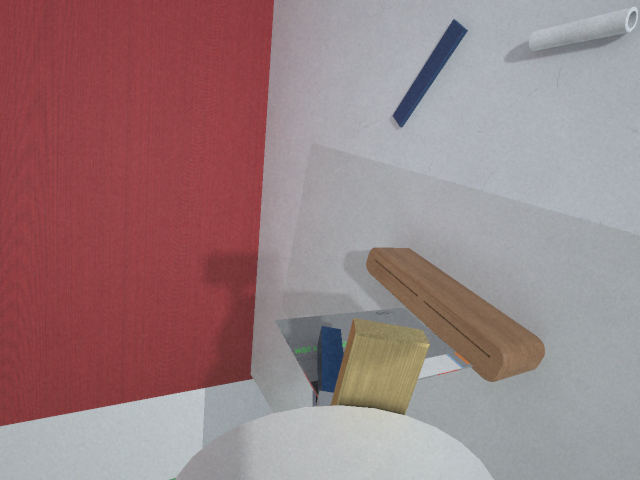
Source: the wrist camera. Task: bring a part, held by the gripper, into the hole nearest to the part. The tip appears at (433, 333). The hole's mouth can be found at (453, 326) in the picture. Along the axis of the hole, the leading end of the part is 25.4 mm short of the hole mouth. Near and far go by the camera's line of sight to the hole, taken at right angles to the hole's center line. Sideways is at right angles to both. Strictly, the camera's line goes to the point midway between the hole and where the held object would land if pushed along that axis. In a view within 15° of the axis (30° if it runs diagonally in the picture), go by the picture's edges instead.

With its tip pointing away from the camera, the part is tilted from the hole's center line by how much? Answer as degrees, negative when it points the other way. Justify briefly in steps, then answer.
If it were straight, the part would be seen about 44° from end-on
It's seen about 44° from end-on
Its back end leans 44 - 44 = 0°
Answer: 0
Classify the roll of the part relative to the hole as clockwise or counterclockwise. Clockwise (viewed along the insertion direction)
Counterclockwise
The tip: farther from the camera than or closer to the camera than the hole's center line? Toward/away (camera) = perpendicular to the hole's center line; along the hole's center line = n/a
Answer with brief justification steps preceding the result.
Tip at (433, 333), hole at (453, 326)
Gap along the axis ≈ 25.4 mm
Pushed straight in, it lands at (463, 328)
Its miss has a component of 9.1 px closer to the camera
Scale that way ≈ 1.33 px/mm
Offset = 9.1 / 1.33 = 6.8 mm
Answer: Closer
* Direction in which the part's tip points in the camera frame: [0.88, 0.03, 0.47]
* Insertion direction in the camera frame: [0.88, 0.02, 0.48]
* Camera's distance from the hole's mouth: 22.5 cm
